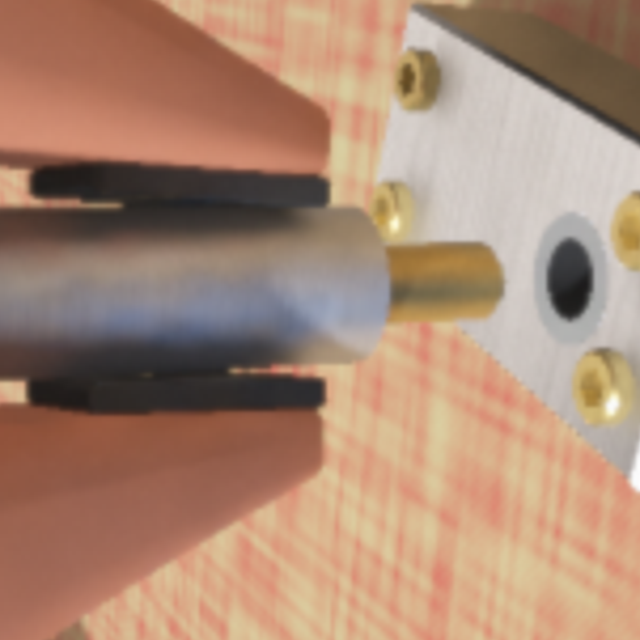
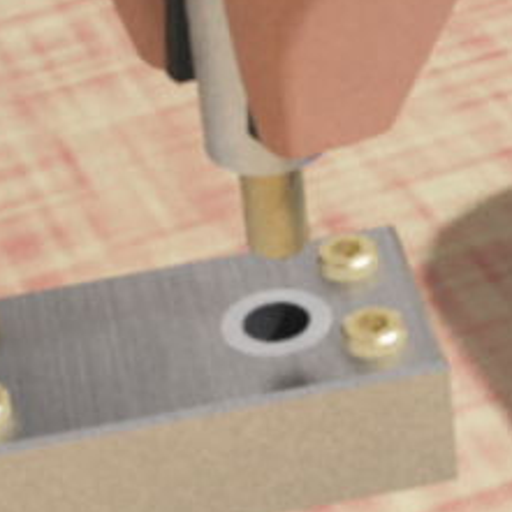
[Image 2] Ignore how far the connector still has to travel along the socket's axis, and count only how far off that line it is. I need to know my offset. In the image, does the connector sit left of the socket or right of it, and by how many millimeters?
Right of it, 1.1 mm
